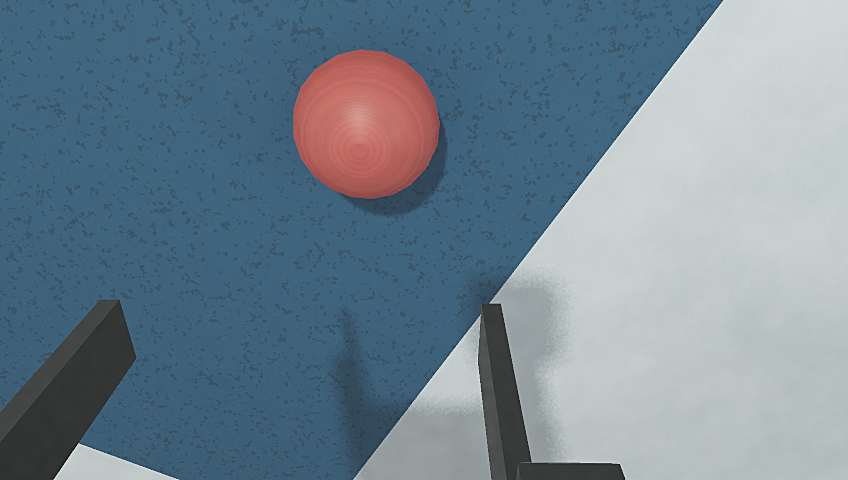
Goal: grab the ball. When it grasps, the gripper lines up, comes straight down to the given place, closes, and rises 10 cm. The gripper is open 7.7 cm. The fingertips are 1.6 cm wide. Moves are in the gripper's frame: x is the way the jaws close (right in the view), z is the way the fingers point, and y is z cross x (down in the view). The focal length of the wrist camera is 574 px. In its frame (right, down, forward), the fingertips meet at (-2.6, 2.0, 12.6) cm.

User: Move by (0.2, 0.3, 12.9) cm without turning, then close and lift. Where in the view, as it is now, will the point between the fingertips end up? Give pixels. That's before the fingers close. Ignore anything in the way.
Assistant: (367, 148)

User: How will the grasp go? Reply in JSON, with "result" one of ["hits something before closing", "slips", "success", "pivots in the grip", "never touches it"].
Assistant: {"result": "slips"}

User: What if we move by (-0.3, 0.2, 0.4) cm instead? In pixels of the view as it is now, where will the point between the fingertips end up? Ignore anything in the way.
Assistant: (293, 325)

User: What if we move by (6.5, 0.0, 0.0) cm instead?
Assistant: (602, 332)

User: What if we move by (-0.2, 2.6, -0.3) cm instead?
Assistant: (304, 426)

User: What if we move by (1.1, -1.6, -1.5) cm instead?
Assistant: (340, 309)
